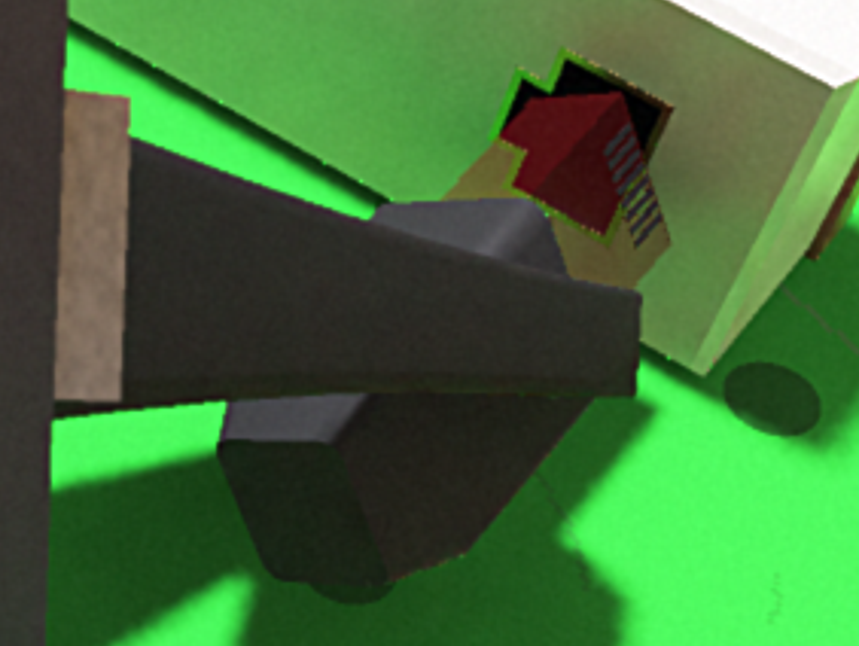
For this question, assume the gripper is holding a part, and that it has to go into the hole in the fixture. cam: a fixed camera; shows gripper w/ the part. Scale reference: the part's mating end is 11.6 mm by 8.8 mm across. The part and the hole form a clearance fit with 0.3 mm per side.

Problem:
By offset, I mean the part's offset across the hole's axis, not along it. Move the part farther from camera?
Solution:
Yes

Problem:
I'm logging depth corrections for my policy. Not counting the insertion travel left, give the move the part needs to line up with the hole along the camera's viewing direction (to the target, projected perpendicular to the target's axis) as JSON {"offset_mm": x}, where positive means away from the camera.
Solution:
{"offset_mm": 2.0}

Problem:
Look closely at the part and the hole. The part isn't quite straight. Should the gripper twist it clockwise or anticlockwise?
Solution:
clockwise

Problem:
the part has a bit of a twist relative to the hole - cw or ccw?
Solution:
ccw

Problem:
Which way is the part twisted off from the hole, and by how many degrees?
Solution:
Counterclockwise, 38°

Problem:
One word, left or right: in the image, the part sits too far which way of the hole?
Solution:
right
